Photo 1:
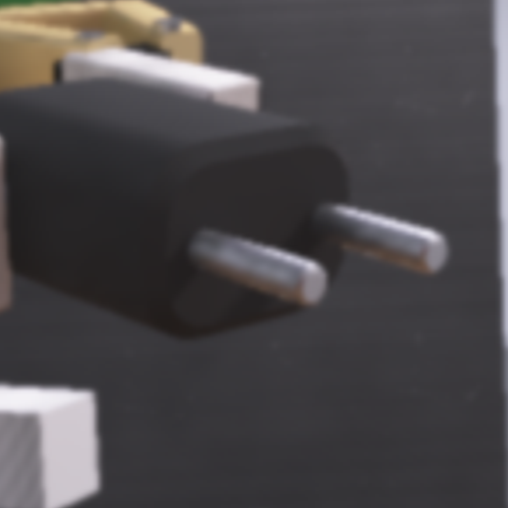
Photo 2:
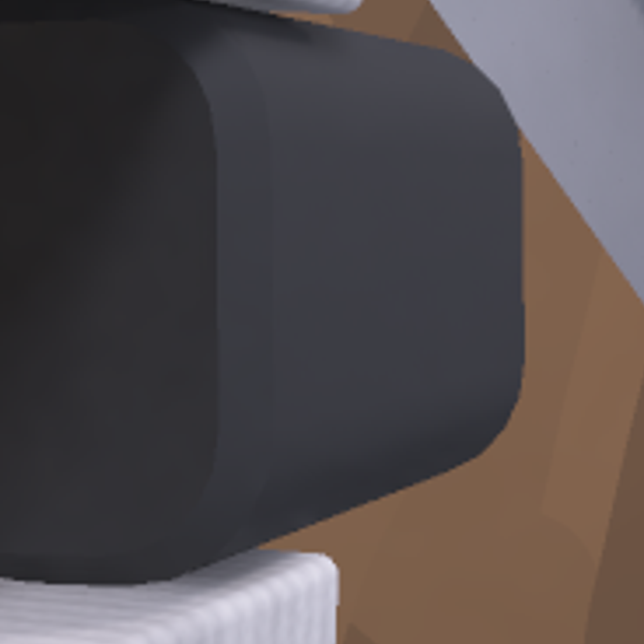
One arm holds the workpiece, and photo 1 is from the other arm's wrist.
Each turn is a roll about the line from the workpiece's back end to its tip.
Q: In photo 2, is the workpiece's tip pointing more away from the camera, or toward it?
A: away
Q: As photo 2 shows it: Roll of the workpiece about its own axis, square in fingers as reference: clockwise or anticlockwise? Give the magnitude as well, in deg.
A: 3° anticlockwise
